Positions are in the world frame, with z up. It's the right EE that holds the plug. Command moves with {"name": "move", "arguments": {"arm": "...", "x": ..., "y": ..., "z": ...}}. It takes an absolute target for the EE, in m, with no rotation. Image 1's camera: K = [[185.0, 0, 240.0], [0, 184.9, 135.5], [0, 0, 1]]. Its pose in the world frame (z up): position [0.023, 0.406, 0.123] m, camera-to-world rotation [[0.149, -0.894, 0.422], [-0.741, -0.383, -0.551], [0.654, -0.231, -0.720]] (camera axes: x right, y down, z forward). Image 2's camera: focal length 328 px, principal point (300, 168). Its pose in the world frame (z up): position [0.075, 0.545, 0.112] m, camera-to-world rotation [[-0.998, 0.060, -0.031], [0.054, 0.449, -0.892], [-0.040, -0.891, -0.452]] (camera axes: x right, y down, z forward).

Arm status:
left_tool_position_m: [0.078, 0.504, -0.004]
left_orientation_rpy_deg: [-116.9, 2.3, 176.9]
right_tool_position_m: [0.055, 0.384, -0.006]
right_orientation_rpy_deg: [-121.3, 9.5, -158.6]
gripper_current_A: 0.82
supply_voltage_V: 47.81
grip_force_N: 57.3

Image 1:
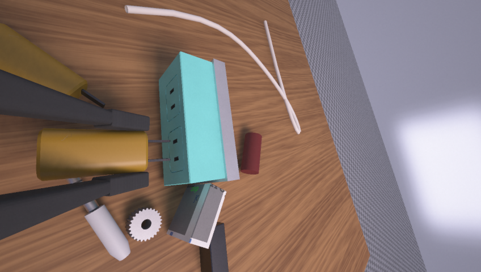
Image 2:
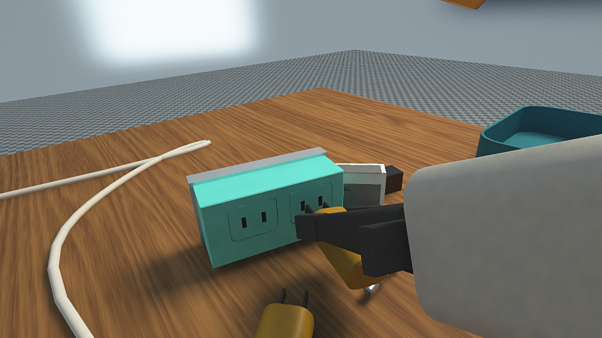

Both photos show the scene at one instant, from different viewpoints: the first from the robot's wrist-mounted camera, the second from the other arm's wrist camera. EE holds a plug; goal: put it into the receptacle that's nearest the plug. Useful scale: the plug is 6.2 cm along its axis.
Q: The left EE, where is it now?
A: [0.078, 0.504, -0.004]
